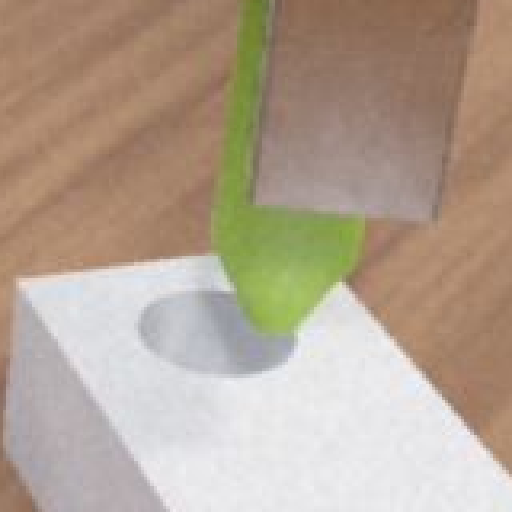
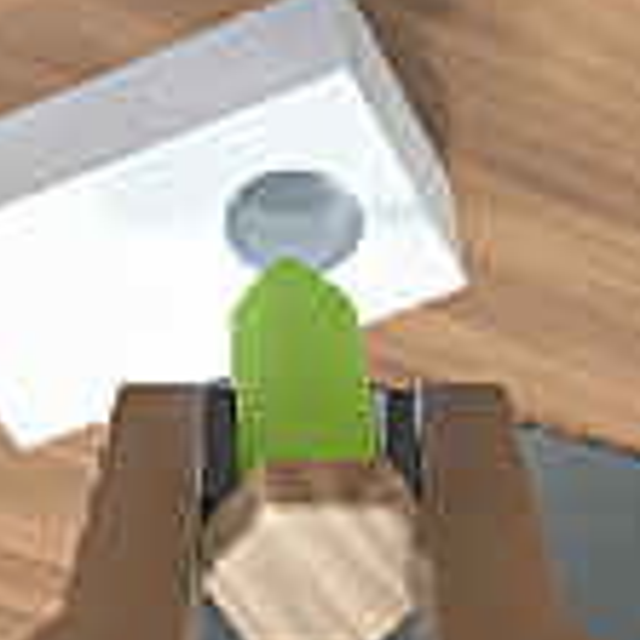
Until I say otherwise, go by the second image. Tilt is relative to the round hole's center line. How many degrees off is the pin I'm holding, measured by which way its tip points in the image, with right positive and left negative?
-4°
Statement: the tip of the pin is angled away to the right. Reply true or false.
false
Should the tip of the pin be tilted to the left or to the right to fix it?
The tip should be tilted to the right.
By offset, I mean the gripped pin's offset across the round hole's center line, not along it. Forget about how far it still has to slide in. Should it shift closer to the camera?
Yes
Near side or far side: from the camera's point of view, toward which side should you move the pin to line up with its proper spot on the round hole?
Near side
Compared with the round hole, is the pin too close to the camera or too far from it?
Too far
